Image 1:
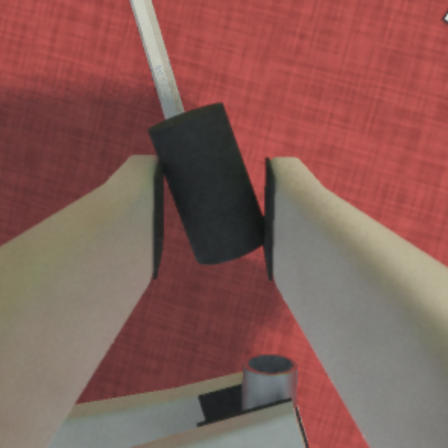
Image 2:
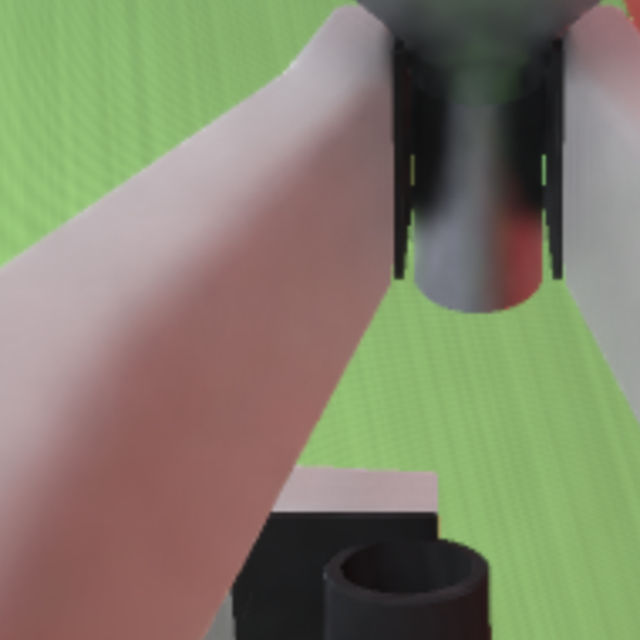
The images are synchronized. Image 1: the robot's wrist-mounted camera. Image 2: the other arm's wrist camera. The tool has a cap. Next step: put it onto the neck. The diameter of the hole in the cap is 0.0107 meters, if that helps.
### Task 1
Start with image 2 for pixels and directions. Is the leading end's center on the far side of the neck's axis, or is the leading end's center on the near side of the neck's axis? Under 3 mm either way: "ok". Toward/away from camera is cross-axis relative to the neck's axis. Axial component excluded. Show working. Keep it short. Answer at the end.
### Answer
Image 2: leading end at (407, 566), neck at (478, 276)
Image 1: leading end at (233, 248), neck at (270, 363)
Let g be the gap along the axis, d the offset away from image 2's camera, and s the offset to the right in image 2
s ≈ -5.9 mm
In image 2 it looks 23.2 mm out along the axis: 0.82 g - 0.58 d - 0.01 s = 23.2
In image 1 it looks -6.9 mm across the axis (right is positive): 1.0 d - 0.05 s = -6.9
Solving: g = 23.1 mm, d = -7.2 mm
Final answer: Near side

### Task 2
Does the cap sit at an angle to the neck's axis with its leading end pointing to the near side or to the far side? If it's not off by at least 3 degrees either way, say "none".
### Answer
Far side
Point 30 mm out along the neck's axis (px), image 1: (274, 204)
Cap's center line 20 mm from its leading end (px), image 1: (194, 140)
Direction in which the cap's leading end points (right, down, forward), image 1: [0.33, 0.93, 0.17]
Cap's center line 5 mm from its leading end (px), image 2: (408, 625)
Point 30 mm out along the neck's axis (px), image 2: (478, 564)
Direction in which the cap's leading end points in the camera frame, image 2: [-0.01, -0.99, -0.15]
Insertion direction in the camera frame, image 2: [0.00, -0.87, -0.49]
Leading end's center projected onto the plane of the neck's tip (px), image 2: (401, 333)
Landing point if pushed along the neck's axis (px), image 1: (230, 376)
